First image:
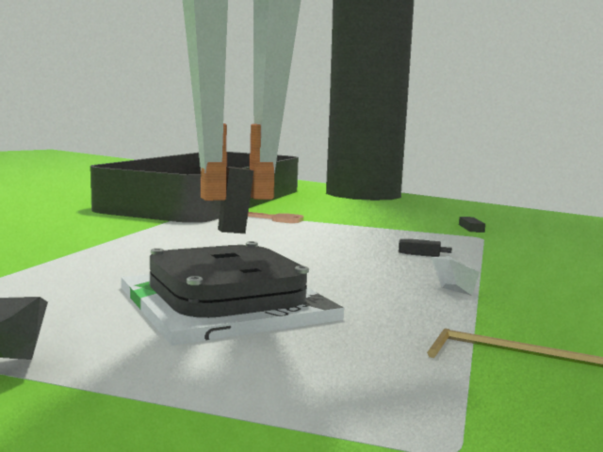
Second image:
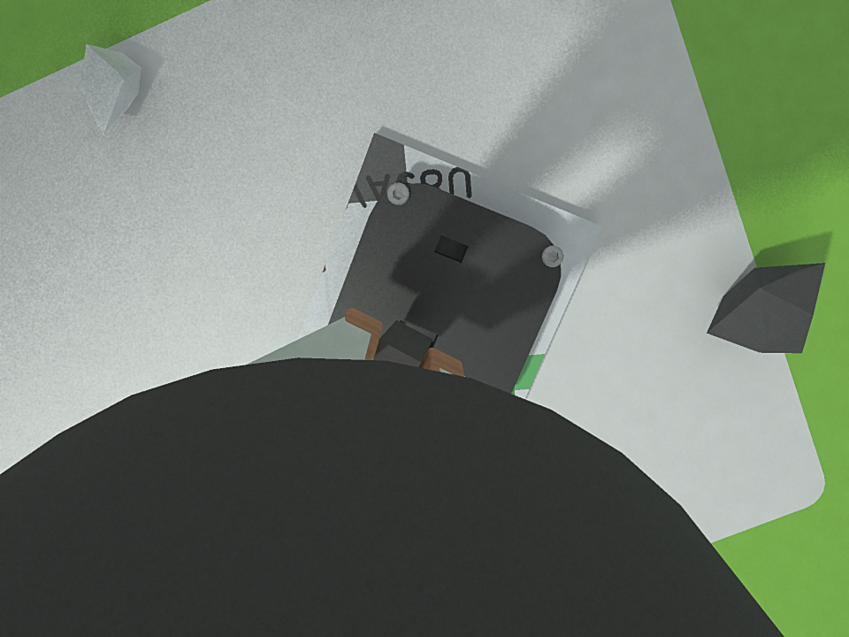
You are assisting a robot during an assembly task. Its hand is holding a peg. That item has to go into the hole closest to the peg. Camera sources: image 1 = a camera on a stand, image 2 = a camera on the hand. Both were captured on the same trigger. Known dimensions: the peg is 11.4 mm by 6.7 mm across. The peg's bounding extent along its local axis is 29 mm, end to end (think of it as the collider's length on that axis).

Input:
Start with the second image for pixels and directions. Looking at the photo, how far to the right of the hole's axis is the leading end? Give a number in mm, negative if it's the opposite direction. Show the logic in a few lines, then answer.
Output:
Leading end at (409, 340), hole at (414, 339)
Gap along the axis ≈ 11.3 mm
Pushed straight in, it lands at (410, 331)
Its miss has a component of 4.6 px to the left
Scale that way ≈ 3.4 px/mm
Offset = 4.6 / 3.4 = 1.4 mm
Answer: -1.4

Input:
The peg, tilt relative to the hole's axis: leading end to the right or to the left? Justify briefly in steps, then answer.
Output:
Leading end at (409, 340)
20 mm back along its center line: (398, 355)
If it were straight, that would be at (407, 358)
The difference has a component of 8.5 px to the left
At about 4.03 px/mm, that's 8.5 / 4.03 = 2.1 mm
Its rear end leans asin(2.1 / 20) = 6° that way, so its leading end points to the right
Answer: right

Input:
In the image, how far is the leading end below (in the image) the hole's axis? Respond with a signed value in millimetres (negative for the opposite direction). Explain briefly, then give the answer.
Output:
Leading end at (409, 340), hole at (414, 339)
Gap along the axis ≈ 11.3 mm
Pushed straight in, it lands at (410, 331)
Its miss has a component of 7.8 px toward the top of the picture
Scale that way ≈ 3.32 px/mm
Offset = 7.8 / 3.32 = 2.3 mm
Answer: -2.3

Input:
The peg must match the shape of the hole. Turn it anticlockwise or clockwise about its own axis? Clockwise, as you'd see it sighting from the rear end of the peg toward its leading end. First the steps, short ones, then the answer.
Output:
Across its leading end, its midline runs from (391, 330) to (427, 349)
Matched to the hole, that would run from (390, 332) to (428, 348)
So it's rolled about 5° clockwise
Answer: anticlockwise

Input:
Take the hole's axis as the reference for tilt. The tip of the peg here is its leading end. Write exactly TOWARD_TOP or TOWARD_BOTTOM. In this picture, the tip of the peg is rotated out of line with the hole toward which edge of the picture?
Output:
TOWARD_BOTTOM

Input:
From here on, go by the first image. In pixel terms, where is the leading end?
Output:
(231, 231)

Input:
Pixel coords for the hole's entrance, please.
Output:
(225, 255)

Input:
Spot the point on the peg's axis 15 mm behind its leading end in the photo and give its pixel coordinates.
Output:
(235, 199)

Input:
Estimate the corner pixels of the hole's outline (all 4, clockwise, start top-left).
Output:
(209, 254), (234, 252), (240, 256), (215, 258)

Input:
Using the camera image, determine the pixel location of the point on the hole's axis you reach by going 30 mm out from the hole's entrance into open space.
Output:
(226, 190)

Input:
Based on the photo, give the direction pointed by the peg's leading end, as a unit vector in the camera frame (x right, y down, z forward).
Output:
[-0.14, 0.98, 0.15]

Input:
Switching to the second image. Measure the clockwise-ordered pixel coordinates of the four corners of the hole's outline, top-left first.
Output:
(400, 319), (438, 334), (429, 357), (390, 343)

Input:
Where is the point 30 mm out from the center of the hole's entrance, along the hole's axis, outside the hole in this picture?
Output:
(413, 366)

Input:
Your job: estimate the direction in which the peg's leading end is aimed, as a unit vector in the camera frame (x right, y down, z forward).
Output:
[0.11, -0.16, 0.98]

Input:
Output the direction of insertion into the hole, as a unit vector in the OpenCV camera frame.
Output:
[0.00, -0.20, 0.98]

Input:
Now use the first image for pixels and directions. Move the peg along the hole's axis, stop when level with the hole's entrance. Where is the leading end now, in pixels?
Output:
(231, 256)

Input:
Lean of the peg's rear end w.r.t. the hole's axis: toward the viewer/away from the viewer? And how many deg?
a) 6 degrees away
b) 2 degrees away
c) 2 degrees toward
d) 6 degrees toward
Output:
b

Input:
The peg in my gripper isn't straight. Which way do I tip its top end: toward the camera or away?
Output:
Toward the camera.
